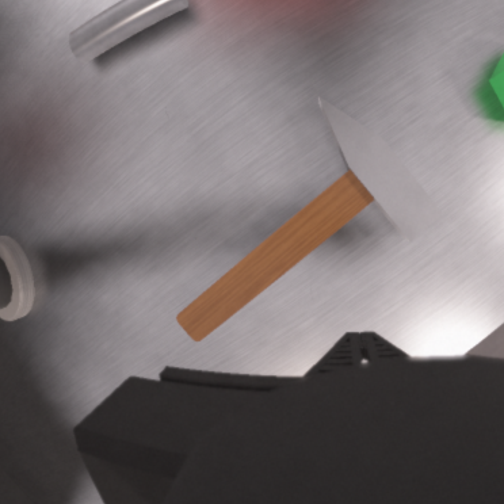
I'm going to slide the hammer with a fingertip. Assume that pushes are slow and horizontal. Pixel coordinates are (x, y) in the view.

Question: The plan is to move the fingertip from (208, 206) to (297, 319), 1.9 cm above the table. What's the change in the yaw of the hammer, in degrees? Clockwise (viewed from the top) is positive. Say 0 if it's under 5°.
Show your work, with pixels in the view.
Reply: In the view, it goes mostly down.
The center of mass is at (370, 183).
The push's line passes left of the center of mass.
Pushing down, left of the center of mass, turns it counterclockwise.
Answer: -31
